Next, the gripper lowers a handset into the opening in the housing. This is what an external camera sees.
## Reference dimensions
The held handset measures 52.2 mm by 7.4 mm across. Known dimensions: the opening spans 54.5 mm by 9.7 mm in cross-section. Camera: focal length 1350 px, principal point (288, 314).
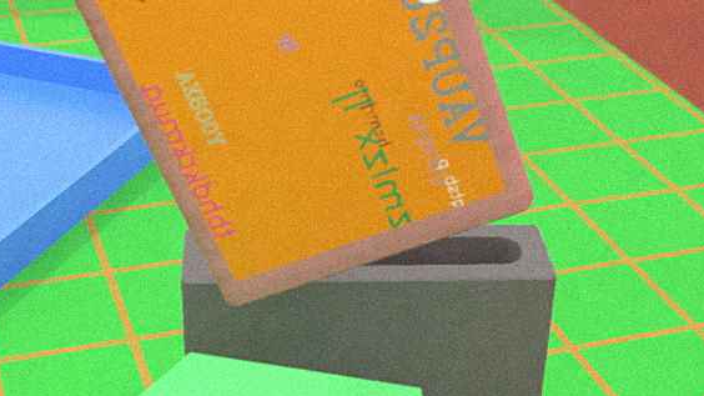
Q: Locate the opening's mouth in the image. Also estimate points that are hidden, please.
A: (365, 251)
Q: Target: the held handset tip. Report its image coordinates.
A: (377, 250)
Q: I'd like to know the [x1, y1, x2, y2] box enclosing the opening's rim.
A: [210, 236, 522, 267]
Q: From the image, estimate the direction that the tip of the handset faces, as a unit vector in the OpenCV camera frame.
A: [0.37, 0.77, 0.52]
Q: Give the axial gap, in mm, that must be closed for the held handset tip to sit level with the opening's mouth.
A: 9.6 mm
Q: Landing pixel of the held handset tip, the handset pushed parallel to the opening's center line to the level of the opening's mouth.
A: (375, 301)
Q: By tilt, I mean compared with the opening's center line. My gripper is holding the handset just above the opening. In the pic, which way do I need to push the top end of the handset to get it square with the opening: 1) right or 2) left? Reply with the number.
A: 1
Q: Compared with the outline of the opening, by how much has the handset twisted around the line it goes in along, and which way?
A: Clockwise, 2°.
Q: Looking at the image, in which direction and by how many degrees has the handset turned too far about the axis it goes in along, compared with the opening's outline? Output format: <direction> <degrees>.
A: clockwise 2
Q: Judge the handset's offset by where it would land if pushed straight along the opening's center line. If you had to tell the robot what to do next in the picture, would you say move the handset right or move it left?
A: I'd say move it left.
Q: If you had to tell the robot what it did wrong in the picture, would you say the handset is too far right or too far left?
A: I'd say it's too far right.
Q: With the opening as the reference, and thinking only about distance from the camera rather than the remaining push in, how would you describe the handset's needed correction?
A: Further from the camera
